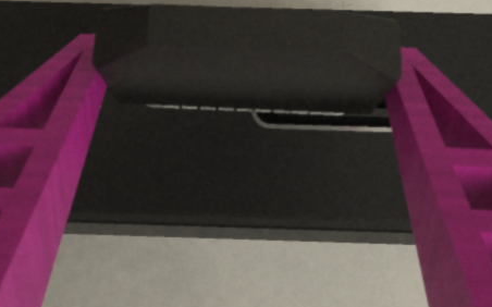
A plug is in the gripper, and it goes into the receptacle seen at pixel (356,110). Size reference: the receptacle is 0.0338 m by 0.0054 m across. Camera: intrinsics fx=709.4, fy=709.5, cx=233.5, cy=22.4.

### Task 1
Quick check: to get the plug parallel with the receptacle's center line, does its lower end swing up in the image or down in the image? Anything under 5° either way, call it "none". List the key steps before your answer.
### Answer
Lower end at (245, 96)
30 mm back along its center line: (247, 36)
If it were straight, that would be at (247, 36)
The difference has a component of 0.0 px up in the image
At about 8.09 px/mm, that's 0.0 / 8.09 = 0.0 mm
Its top leans asin(0.0 / 30) = 0° that way
Answer: none
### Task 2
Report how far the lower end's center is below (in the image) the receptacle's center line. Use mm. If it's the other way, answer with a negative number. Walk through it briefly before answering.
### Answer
Lower end at (245, 96), receptacle at (356, 110)
Gap along the axis ≈ 7.5 mm
Pushed straight in, it lands at (244, 107)
Its miss has a component of 3.4 px up in the image
Scale that way ≈ 5.89 px/mm
Offset = 3.4 / 5.89 = 0.6 mm
Answer: -0.6
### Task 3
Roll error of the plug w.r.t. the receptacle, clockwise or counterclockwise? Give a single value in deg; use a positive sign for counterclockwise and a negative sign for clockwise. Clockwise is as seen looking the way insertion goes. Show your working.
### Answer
Across its lower end, its midline runs from (142, 92) to (348, 101)
Matched to the receptacle, that would run from (142, 93) to (348, 99)
So it's rolled about 1° clockwise
Answer: -1
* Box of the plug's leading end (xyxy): [140, 78, 348, 116]
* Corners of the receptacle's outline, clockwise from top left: (257, 92), (455, 98), (458, 129), (256, 123)
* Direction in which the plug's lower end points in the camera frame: [0.00, 0.33, 0.94]
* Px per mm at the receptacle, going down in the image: 5.9
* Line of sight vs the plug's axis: 14°
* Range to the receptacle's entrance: 12.1 cm
